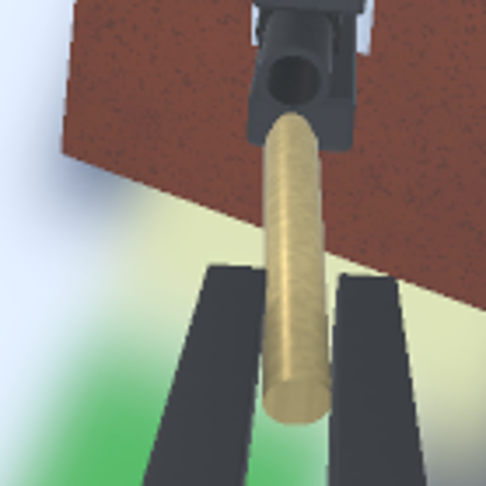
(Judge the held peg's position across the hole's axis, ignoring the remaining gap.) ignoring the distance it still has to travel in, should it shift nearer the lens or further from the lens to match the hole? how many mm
nearer the lens, 4.8 mm
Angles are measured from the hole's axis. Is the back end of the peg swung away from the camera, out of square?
Yes
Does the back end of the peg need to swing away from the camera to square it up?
No
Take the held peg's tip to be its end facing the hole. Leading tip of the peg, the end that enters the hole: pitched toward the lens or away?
Toward the lens
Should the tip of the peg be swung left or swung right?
It should be swung right.
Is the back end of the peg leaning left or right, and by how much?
Right, 4°
